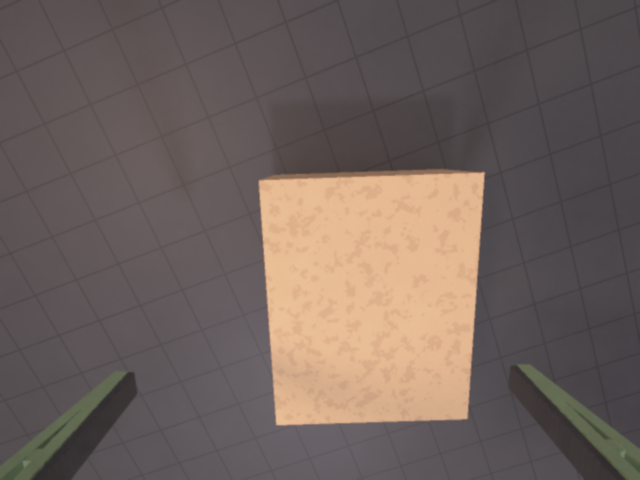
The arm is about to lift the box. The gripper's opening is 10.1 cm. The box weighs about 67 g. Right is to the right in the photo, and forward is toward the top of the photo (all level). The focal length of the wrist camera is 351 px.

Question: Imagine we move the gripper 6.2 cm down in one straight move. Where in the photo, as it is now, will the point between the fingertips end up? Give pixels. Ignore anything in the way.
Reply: (321, 293)

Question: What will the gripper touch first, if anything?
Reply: The box
